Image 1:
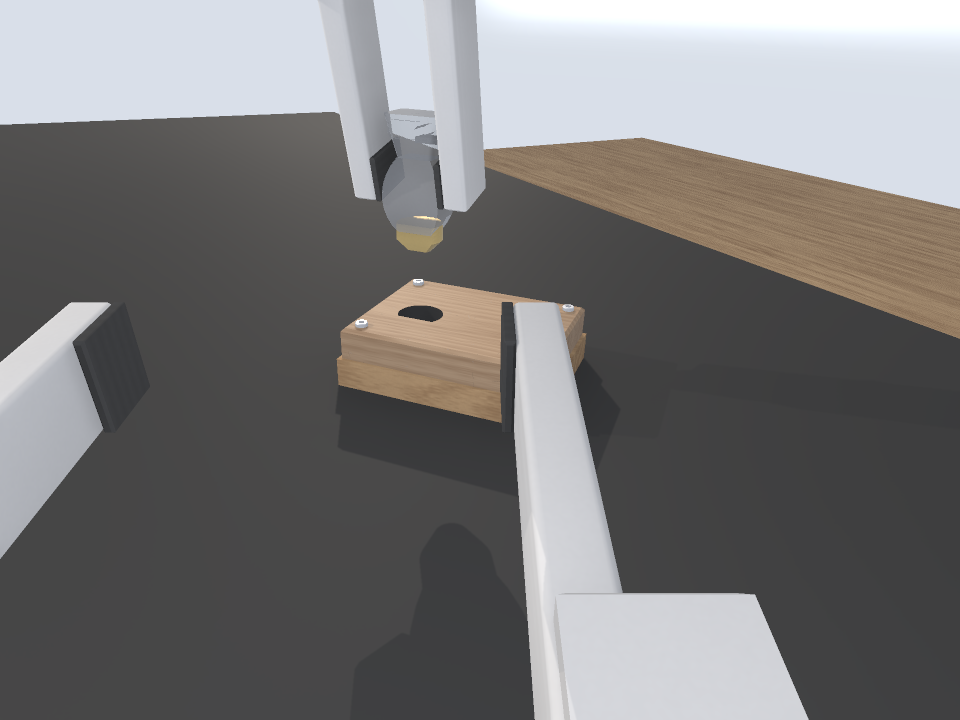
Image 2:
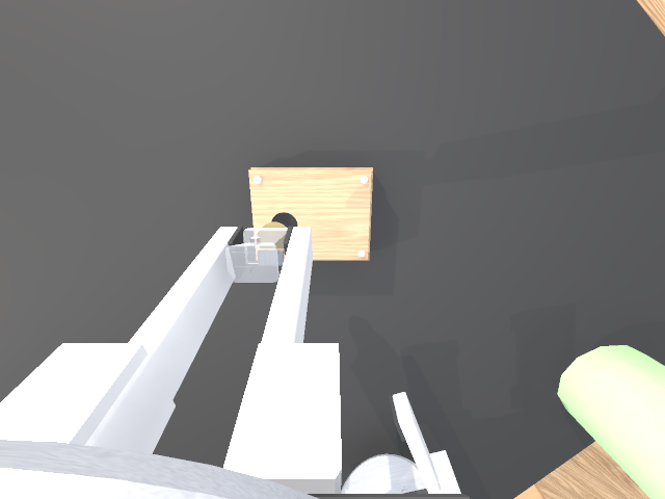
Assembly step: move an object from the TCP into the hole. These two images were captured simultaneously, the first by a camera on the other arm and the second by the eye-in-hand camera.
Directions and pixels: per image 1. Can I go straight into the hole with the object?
Yes. It's lined up and straight, so guide it straight in.
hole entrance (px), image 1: [420, 314]
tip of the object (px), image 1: [420, 249]
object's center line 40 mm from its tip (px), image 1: [418, 132]
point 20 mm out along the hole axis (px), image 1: [420, 262]
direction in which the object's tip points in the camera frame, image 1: [-0.03, 0.89, 0.46]
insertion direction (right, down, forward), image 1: [-0.03, 0.89, 0.46]
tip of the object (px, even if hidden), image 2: [276, 235]
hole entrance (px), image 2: [284, 225]
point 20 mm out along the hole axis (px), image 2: [278, 233]
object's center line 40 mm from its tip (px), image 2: [256, 259]
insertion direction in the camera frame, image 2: [0.00, -0.29, 0.96]
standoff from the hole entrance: 25 mm
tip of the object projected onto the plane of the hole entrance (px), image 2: [284, 225]
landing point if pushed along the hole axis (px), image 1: [420, 314]
